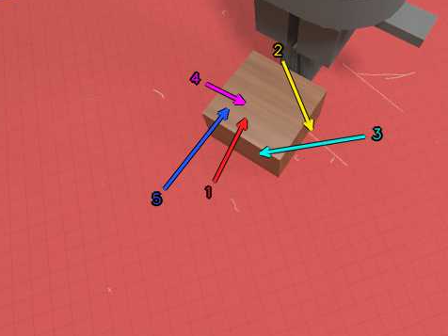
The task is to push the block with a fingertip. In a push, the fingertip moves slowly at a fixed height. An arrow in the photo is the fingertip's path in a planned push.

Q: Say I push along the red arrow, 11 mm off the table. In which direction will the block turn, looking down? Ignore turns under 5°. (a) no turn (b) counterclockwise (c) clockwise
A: c
